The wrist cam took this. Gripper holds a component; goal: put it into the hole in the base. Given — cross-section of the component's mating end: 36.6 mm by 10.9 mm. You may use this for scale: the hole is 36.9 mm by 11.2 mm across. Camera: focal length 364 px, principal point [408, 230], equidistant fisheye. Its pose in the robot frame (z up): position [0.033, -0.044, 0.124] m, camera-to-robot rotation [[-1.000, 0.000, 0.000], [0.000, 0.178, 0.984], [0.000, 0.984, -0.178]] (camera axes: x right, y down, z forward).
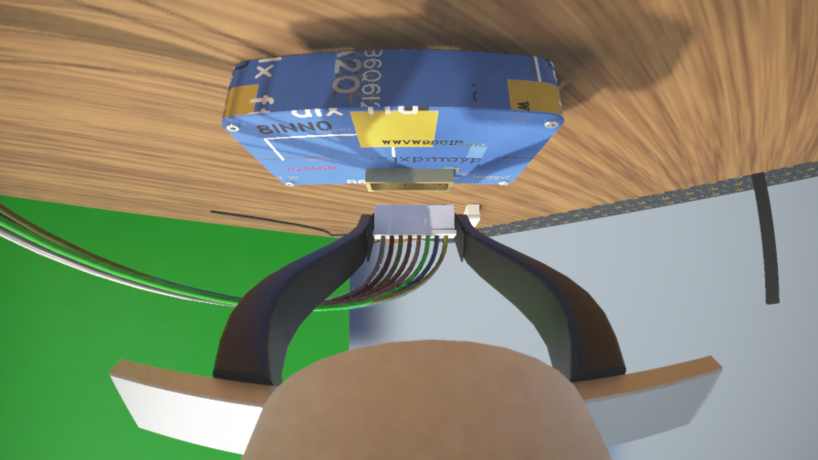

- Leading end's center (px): [414, 207]
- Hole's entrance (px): [409, 186]
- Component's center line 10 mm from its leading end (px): [414, 228]
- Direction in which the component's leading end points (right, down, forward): [-0.01, -0.98, 0.18]
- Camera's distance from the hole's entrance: 17.4 cm
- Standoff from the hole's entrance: 10 mm
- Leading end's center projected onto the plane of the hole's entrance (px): [414, 187]

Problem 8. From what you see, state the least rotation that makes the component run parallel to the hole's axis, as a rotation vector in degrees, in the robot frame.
[0, 0, 0]

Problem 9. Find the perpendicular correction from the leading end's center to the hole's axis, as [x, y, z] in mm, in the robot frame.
[2.3, -1.7, 0.0]
